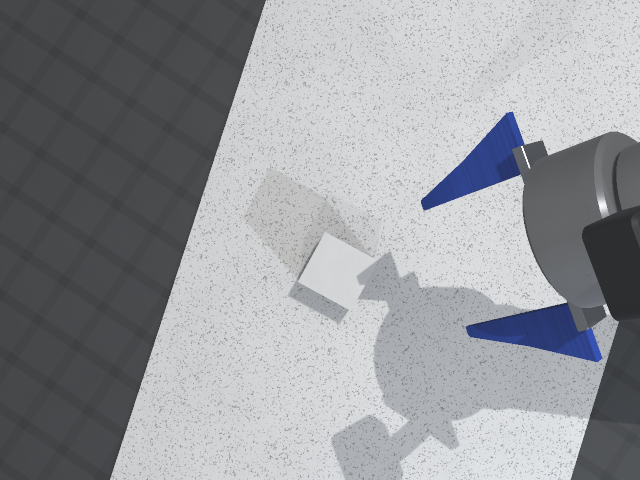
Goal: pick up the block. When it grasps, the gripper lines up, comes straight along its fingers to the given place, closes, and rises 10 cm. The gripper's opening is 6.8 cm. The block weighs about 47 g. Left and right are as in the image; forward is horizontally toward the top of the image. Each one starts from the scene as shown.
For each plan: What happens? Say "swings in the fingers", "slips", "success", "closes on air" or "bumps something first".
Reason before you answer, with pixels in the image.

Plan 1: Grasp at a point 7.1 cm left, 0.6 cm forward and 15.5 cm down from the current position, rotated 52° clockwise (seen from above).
Open fingertips: [293, 298] and [342, 222]
Their height above the table: -0.6 cm
Way in: a finger hits the table at [355, 222].
Answer: bumps something first

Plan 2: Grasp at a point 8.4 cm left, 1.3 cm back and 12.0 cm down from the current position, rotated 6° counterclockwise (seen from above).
Open fingertips: [279, 242] and [320, 329]
Their height above the table: 2.9 cm
Way in: clear.
The fingers overlap it by 0.4 cm from their tips.
They meet a corner or a slope.
That's too steep for friction to hold.
Answer: slips

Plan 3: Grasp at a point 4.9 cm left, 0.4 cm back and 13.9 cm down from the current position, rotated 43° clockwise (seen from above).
Open fingertips: [330, 314] and [366, 229]
Their height above the table: 1.0 cm
Way in: clear.
The fingers overlap it by 2.4 cm from their tips.
Width at the pads: 4.0 cm
Once gripped, the pads press on it head-on.
Weight: about 47 g
Center of mass: [337, 271]
The pads can hold that.
Answer: success

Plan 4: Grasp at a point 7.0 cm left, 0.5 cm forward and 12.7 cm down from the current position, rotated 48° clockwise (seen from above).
Open fingertips: [296, 302] and [341, 219]
Their height above the table: 2.2 cm
Way in: clear.
The fingers overlap it by 1.4 cm from their tips.
Width at the pads: 4.0 cm
Once gripped, the pads press on it head-on.
Weight: about 47 g
Center of mass: [337, 271]
The pads can hold that.
Answer: success

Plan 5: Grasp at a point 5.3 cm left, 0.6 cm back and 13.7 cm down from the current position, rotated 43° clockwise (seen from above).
Open fingertips: [324, 317] and [362, 232]
Their height above the table: 1.2 cm
Way in: clear.
The fingers overlap it by 2.5 cm from their tips.
Width at the pads: 4.1 cm
Once gripped, the pads press on it head-on.
Weight: about 47 g
Center of mass: [337, 271]
The pads can hold that.
Answer: success

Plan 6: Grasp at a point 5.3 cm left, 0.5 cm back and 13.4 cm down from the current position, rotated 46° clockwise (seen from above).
Open fingertips: [321, 316] and [363, 232]
Their height above the table: 1.5 cm
Way in: clear.
The fingers overlap it by 2.3 cm from their tips.
Width at the pads: 4.0 cm
Once gripped, the pads press on it head-on.
Weight: about 47 g
Center of mass: [337, 271]
The pads can hold that.
Answer: success
